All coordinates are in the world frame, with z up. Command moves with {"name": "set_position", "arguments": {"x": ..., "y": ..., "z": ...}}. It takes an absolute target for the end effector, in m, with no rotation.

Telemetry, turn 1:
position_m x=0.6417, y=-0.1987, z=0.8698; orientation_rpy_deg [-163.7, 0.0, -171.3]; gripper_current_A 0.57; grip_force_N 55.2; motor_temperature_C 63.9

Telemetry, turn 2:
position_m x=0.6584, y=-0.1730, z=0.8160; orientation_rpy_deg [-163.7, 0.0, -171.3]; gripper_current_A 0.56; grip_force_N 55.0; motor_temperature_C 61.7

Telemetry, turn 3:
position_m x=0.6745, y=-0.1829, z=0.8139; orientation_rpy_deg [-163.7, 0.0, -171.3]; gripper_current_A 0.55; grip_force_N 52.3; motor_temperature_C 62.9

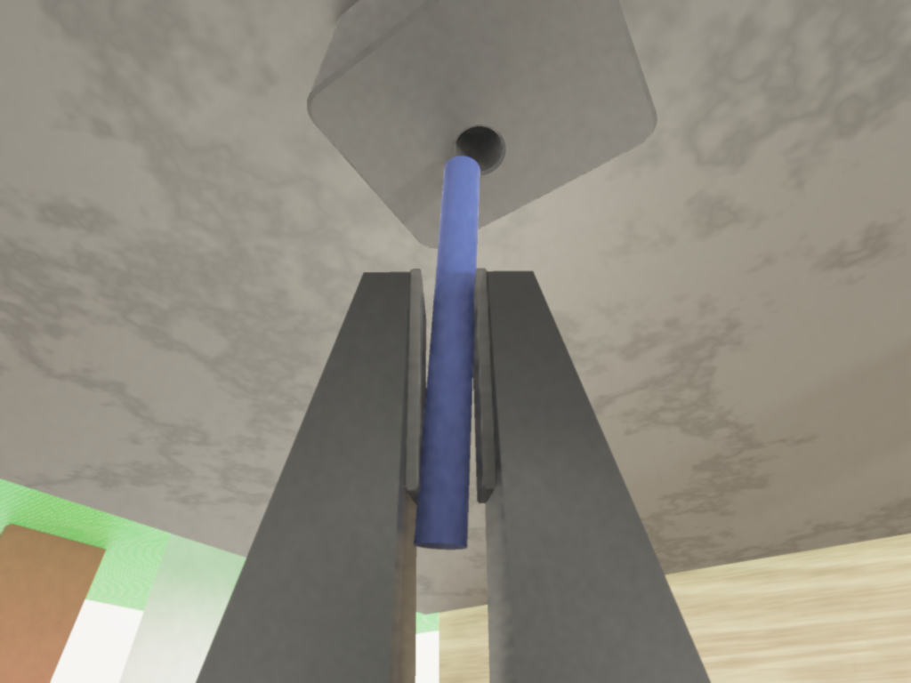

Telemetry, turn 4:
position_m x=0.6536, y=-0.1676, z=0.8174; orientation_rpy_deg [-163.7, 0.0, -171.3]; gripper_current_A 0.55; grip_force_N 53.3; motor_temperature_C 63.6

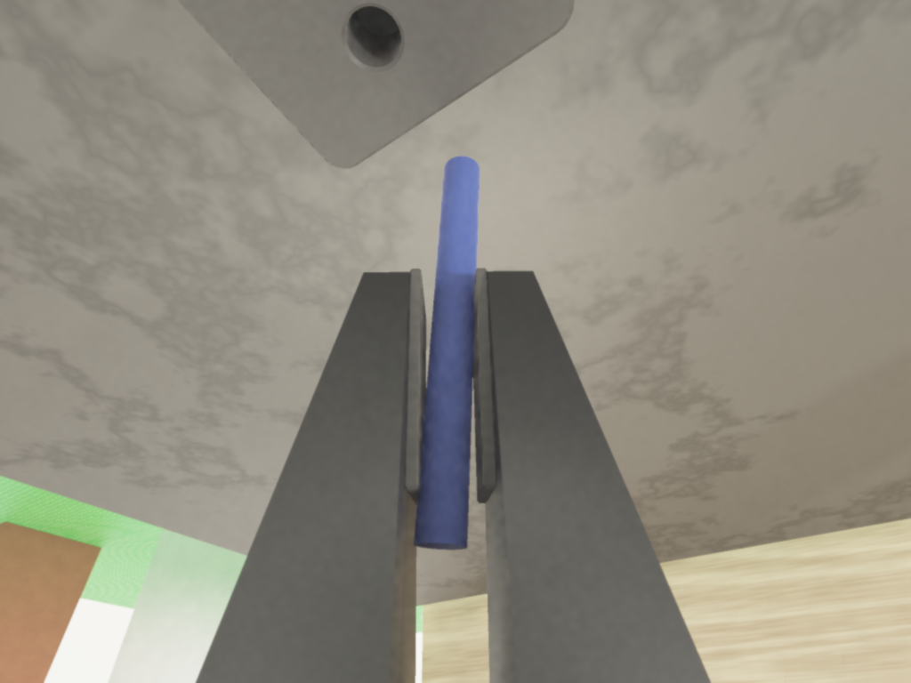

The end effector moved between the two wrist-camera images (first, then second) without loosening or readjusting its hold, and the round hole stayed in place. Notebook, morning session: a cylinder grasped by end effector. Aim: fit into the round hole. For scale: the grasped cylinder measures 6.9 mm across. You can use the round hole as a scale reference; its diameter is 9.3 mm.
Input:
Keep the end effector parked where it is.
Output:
{"name": "set_position", "arguments": {"x": 0.6536, "y": -0.1676, "z": 0.8174}}
